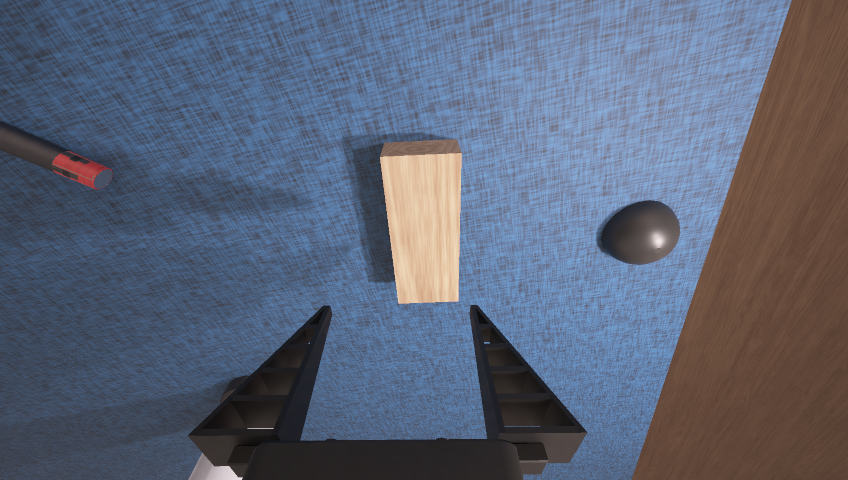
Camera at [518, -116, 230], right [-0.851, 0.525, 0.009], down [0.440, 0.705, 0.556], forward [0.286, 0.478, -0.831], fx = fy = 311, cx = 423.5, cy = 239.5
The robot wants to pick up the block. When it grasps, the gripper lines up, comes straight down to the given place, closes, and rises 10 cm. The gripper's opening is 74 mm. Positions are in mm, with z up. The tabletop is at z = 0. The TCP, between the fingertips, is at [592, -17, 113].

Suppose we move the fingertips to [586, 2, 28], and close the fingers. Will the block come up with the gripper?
Yes
